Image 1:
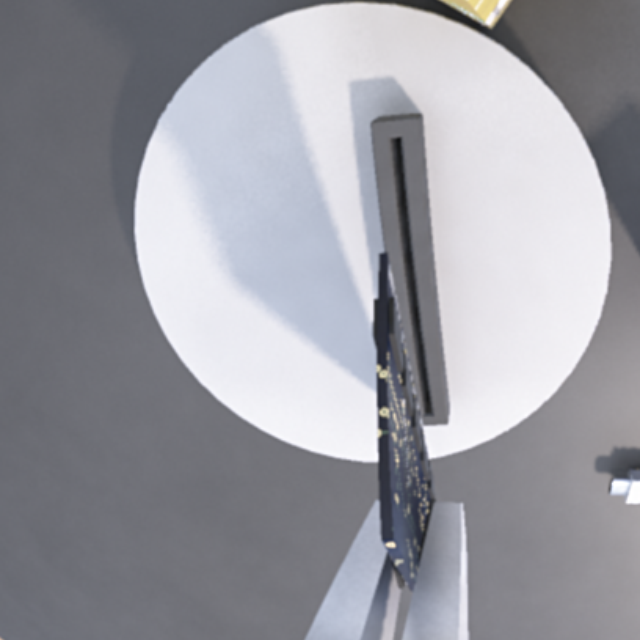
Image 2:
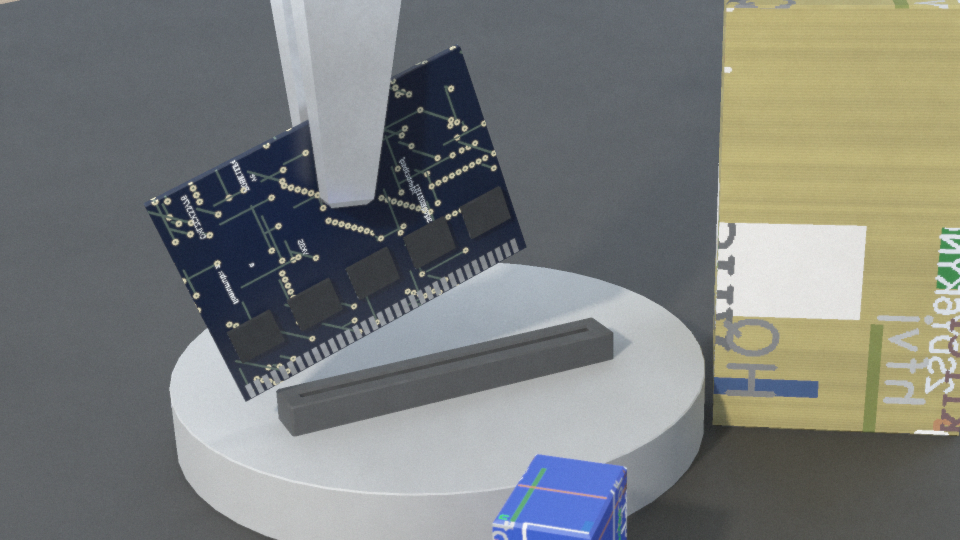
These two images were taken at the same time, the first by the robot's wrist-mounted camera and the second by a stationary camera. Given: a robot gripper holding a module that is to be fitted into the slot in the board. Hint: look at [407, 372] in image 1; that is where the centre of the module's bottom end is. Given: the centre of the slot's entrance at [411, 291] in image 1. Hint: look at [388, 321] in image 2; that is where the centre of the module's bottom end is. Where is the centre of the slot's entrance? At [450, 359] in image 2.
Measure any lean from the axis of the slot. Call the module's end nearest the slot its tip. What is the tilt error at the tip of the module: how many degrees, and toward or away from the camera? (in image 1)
16° toward the camera
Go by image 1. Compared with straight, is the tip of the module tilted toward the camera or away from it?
The tip is tilted 16° toward the camera.
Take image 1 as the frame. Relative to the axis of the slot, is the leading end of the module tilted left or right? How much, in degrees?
13 degrees left
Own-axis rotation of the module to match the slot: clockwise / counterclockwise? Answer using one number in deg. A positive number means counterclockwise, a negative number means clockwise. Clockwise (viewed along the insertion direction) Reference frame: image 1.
1
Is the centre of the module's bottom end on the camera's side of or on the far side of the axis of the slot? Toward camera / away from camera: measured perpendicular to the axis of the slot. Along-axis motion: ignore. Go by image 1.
Far side
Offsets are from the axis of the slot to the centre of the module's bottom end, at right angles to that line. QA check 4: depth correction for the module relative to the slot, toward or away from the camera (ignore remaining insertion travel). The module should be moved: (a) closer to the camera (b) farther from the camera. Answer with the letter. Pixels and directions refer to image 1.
a
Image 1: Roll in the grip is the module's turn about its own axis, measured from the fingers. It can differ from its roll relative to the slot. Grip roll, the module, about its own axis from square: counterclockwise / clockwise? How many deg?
2 degrees clockwise
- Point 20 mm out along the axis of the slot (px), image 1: [397, 335]
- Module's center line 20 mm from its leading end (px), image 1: [411, 449]
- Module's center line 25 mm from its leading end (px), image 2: [351, 232]
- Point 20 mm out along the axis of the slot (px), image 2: [447, 277]
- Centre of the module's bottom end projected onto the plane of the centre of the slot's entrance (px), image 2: [391, 371]
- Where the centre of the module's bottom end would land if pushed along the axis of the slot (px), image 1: [414, 344]
